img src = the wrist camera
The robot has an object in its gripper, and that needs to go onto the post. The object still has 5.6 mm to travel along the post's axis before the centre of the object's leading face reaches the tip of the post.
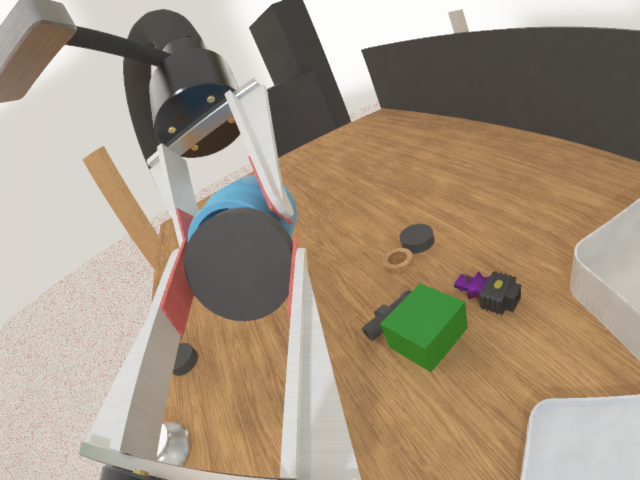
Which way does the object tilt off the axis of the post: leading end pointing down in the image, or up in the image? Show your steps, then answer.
Leading end at x=244, y=259
10 mm back along its center line: x=240, y=265
If it were straight, that would be at x=239, y=267
The difference has a component of 1.5 px up in the image
At about 2.12 px/mm, that's 1.5 / 2.12 = 0.7 mm
Its tail end leans asin(0.7 / 10) = 4° that way, so its leading end points down in the image
=> Down

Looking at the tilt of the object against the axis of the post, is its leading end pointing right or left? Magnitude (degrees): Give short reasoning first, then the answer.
Leading end at x=244, y=259
10 mm back along its center line: x=240, y=265
If it were straight, that would be at x=239, y=267
The difference has a component of 0.7 px right
At about 2.18 px/mm, that's 0.7 / 2.18 = 0.3 mm
Its tail end leans asin(0.3 / 10) = 2° that way, so its leading end points left
=> Left, 2°

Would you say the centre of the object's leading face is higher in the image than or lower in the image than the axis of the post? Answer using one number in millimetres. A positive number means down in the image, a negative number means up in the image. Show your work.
Leading end at x=244, y=259, post at x=230, y=246
Gap along the axis ≈ 5.6 mm
Pushed straight on, it lands at x=247, y=255
Its miss has a component of 8.9 px down in the image
Scale that way ≈ 1.97 px/mm
Offset = 8.9 / 1.97 = 4.5 mm
=> 4.5
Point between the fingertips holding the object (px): x=242, y=255
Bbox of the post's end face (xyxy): [188, 201, 274, 286]
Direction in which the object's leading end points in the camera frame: [-0.01, -0.23, 0.97]
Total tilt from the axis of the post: 4°
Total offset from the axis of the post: 9.3 mm
